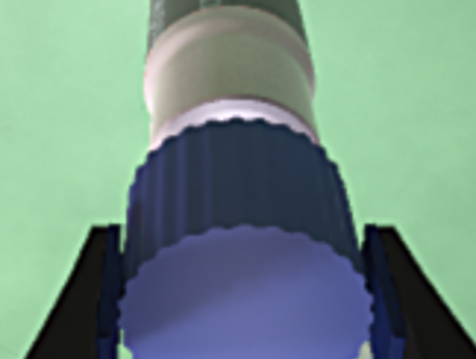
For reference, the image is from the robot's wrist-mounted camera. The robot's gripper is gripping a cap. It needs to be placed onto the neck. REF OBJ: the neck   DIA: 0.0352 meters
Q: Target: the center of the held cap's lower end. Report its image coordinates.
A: (236, 203)
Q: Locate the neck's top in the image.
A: (235, 167)
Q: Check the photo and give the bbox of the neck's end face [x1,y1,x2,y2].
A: [151, 99, 320, 230]
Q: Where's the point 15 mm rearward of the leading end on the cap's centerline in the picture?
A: (242, 277)
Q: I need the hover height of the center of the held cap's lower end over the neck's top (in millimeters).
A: 9.1
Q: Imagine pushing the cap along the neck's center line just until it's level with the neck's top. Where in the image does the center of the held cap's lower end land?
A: (234, 165)
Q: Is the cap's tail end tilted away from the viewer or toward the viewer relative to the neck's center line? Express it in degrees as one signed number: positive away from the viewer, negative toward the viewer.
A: 0
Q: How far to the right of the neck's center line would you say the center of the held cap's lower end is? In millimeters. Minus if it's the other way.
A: -0.3
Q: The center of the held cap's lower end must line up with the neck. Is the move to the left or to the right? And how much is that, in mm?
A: 0.3 mm right
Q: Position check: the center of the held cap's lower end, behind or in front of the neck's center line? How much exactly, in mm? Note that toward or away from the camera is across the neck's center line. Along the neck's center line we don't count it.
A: 0.5 mm in front
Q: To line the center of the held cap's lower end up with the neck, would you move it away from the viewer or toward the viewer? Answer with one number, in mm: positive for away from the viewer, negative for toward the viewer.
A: 0.5
